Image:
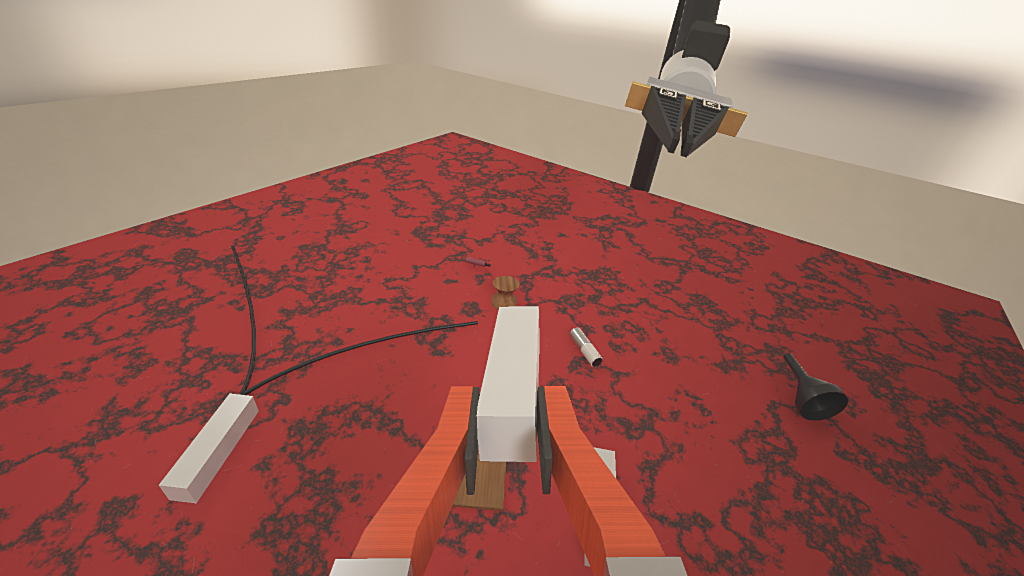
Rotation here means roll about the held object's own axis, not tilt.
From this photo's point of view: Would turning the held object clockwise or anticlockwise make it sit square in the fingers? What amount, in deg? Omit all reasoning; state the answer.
clockwise, 3°
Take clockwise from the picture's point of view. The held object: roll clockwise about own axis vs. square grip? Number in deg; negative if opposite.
-3
